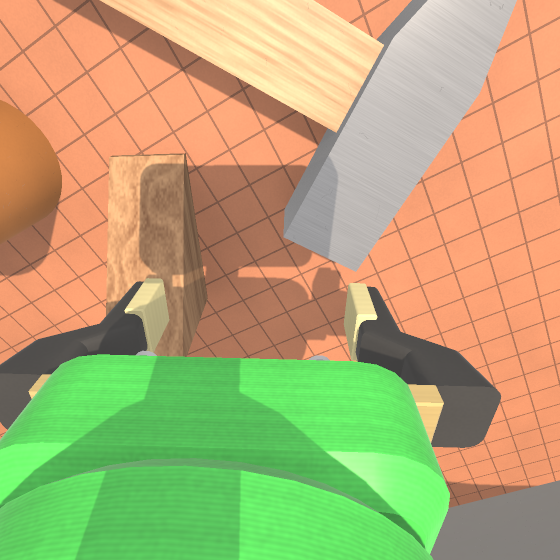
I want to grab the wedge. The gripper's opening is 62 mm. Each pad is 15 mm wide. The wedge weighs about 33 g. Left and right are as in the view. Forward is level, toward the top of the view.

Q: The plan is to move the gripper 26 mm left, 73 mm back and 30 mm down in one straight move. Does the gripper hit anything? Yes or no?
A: Yes

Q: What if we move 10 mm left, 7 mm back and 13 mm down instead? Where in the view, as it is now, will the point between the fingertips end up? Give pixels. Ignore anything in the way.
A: (234, 299)

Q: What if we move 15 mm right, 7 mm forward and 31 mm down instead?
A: (299, 246)
